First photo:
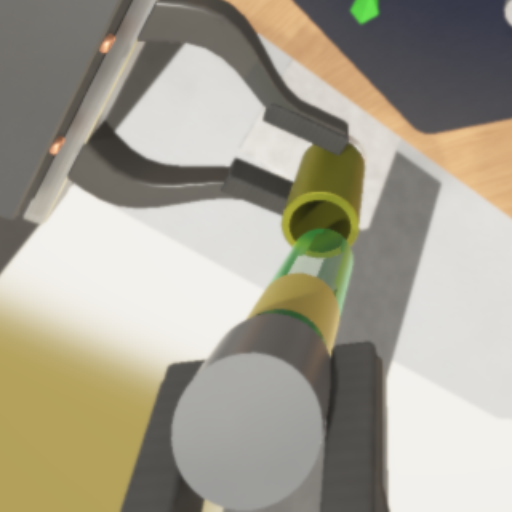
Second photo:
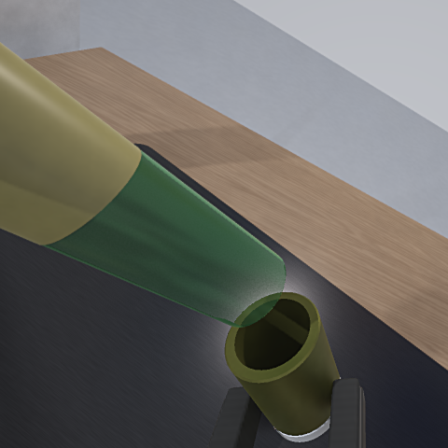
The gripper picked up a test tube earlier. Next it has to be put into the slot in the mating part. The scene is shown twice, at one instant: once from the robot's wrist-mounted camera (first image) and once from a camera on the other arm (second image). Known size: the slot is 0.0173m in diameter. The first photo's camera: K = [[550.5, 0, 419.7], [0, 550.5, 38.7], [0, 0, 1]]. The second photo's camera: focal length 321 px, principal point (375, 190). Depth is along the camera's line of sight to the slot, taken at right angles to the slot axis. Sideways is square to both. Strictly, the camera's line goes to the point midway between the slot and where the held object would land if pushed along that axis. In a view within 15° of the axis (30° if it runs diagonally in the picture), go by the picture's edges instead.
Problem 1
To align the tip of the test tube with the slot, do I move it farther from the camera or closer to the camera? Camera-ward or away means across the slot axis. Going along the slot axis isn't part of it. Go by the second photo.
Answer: closer
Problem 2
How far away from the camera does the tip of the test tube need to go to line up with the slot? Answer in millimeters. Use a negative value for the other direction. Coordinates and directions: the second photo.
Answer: -2.1
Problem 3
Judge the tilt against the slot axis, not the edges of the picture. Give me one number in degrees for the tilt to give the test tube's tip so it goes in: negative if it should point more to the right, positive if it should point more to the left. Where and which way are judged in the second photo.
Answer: +22°
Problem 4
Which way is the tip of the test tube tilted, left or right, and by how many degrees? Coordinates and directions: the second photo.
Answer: Right, 22 degrees
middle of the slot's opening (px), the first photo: (320, 226)
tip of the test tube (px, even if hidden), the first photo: (321, 259)
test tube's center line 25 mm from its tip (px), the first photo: (305, 296)
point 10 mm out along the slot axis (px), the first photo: (315, 249)
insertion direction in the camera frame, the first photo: [-0.04, -0.29, 0.96]
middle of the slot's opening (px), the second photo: (273, 331)
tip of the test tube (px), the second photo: (255, 288)
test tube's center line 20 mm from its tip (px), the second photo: (179, 243)
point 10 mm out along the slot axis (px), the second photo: (260, 306)
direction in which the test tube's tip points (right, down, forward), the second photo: [0.38, 0.60, 0.71]
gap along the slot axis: 13.1 mm
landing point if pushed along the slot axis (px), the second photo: (272, 322)
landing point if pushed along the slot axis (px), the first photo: (327, 228)
